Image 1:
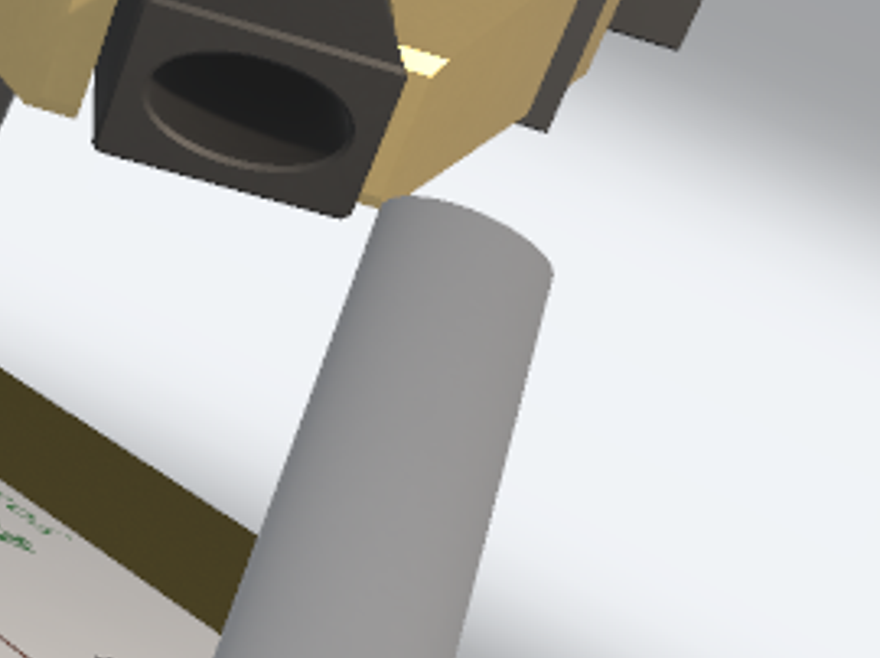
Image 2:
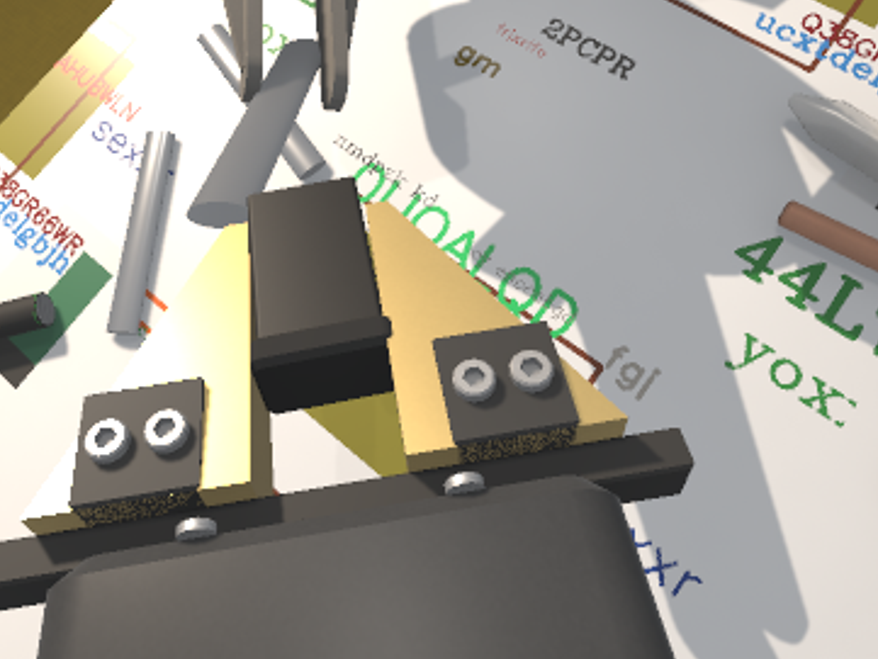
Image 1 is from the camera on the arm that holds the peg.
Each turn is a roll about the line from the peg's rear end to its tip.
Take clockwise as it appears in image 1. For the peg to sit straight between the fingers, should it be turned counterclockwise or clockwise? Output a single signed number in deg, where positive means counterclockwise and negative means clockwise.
18
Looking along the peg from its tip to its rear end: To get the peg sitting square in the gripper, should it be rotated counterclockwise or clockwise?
clockwise
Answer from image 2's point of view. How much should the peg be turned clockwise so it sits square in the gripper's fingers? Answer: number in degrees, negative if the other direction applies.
18
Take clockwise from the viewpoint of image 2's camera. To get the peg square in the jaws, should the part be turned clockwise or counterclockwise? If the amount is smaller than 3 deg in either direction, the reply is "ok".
clockwise
